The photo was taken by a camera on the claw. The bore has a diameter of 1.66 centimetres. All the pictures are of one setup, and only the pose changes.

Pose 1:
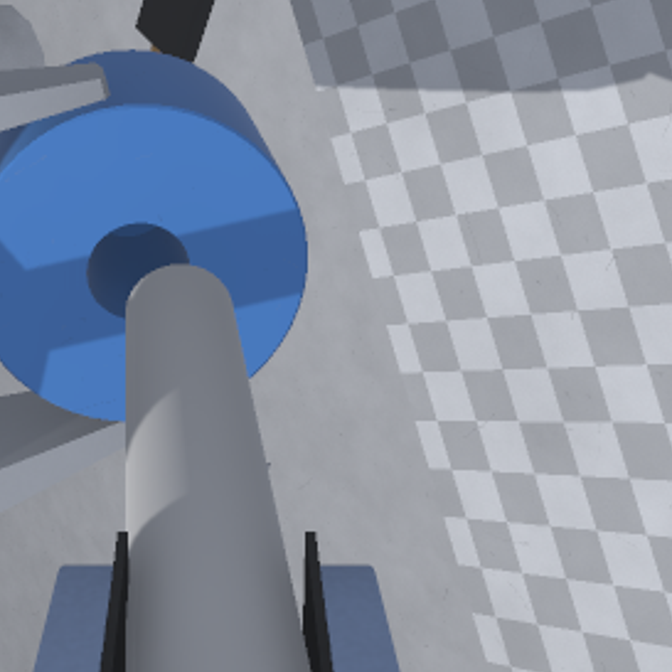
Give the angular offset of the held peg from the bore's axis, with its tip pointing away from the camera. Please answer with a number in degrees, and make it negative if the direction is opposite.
0
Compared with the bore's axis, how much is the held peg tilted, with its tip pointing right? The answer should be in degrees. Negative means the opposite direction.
3
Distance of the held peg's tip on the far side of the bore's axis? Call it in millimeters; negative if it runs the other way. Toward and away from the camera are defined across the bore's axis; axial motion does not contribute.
-0.9
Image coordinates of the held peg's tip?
(179,314)

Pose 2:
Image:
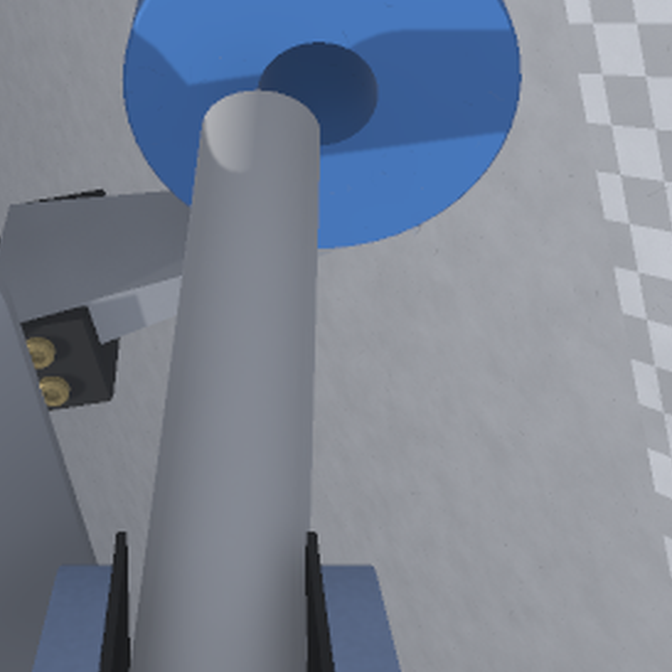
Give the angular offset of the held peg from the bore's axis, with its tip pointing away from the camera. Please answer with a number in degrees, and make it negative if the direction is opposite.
-13
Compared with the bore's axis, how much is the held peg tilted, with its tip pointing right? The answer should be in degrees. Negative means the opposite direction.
3
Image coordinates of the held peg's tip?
(260,133)

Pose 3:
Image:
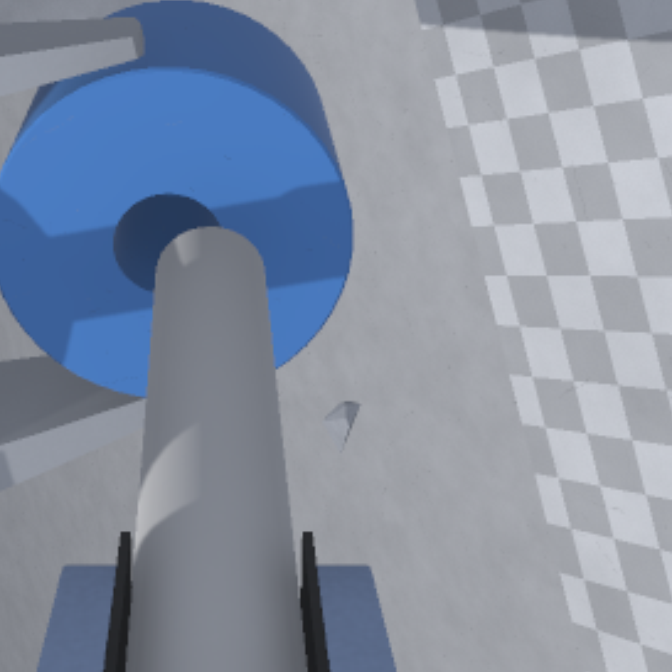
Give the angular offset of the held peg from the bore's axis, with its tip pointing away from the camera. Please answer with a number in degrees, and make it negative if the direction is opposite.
-2
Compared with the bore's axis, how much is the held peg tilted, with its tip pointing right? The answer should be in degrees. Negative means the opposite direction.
0
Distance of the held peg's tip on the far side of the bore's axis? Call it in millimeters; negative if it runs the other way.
0.3
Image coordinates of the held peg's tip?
(210,275)
